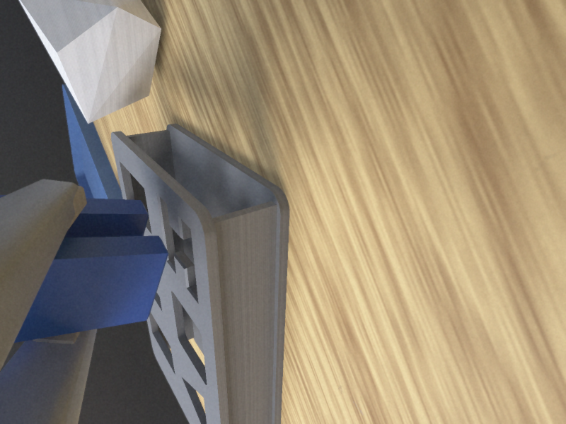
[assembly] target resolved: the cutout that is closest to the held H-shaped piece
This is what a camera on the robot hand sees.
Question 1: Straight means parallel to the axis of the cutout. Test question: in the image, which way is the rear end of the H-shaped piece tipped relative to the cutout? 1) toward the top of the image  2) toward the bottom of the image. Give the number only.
1

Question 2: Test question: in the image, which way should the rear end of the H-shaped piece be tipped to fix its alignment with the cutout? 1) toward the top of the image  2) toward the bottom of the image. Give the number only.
2

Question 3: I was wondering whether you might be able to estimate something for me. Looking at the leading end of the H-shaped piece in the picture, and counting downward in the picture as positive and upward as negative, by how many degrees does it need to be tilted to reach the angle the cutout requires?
-14°

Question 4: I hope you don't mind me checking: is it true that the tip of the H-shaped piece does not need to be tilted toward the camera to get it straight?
No

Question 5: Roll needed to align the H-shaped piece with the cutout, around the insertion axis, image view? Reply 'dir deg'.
ccw 11

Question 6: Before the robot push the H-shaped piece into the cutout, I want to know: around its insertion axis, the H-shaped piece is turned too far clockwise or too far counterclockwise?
Too far clockwise

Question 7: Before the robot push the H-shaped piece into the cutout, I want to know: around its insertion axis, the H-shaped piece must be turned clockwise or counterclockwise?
Counterclockwise
